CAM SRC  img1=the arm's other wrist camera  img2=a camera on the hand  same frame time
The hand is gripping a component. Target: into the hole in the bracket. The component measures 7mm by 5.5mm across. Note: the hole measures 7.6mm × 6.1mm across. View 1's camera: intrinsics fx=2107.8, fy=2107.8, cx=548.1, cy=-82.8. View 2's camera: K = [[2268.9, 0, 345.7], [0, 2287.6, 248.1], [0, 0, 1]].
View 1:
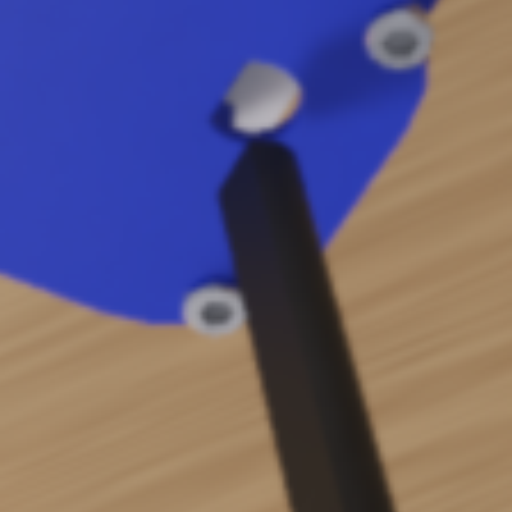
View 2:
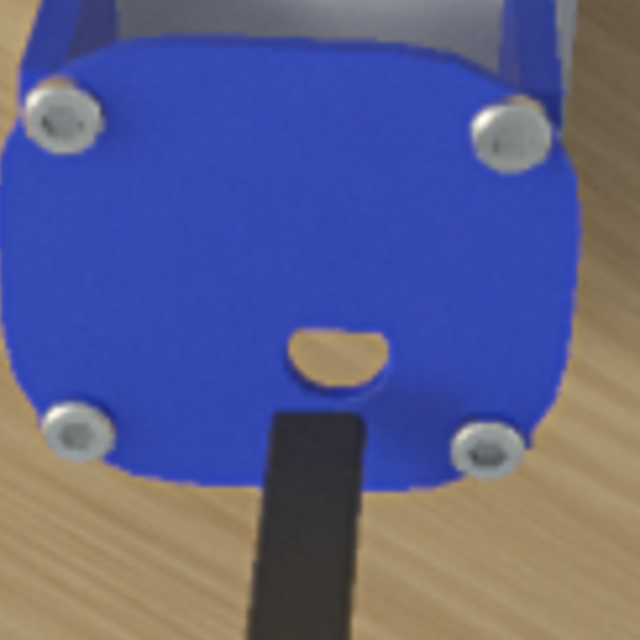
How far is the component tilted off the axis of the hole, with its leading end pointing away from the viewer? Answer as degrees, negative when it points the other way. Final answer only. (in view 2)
-12
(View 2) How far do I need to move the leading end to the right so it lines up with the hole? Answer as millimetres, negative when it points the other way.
1.1
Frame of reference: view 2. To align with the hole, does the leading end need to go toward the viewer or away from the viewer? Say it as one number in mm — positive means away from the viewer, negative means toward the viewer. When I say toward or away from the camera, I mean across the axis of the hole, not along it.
-0.6
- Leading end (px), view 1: (254, 169)
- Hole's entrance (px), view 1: (254, 103)
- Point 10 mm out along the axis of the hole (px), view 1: (254, 177)
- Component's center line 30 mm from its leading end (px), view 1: (330, 469)
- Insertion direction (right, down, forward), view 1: [-0.13, -0.49, 0.86]
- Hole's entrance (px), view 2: (337, 359)
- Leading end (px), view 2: (318, 425)
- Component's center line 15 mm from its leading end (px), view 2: (301, 597)
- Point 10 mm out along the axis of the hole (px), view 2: (332, 444)
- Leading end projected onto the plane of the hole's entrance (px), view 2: (323, 364)
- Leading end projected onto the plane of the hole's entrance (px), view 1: (253, 116)
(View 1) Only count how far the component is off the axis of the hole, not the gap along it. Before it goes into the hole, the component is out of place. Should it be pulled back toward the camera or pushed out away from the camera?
Pulled back
